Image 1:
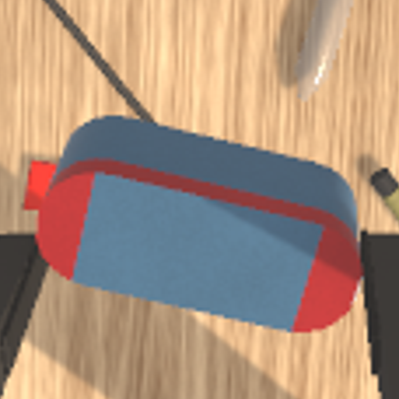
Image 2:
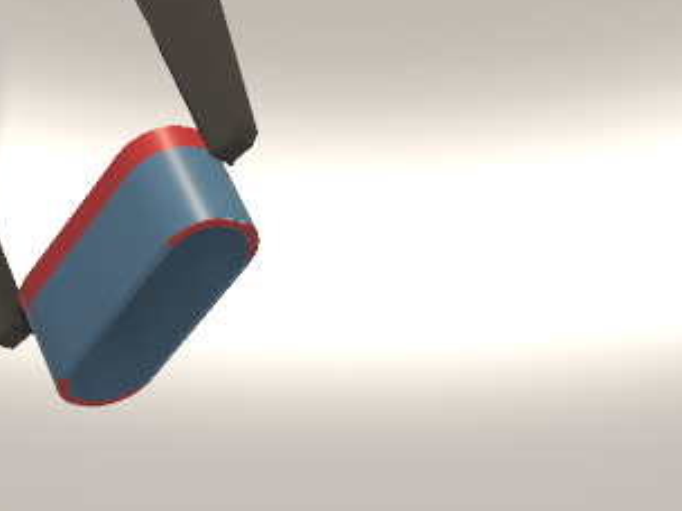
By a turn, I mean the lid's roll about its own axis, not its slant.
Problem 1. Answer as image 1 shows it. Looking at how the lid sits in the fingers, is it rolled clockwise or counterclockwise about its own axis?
Clockwise

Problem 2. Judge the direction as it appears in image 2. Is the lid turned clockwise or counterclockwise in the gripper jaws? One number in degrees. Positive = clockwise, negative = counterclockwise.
-15

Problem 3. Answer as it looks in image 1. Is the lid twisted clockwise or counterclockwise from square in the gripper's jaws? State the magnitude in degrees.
Clockwise, 15°

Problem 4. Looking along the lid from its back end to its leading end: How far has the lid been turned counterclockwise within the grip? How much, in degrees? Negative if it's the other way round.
-15
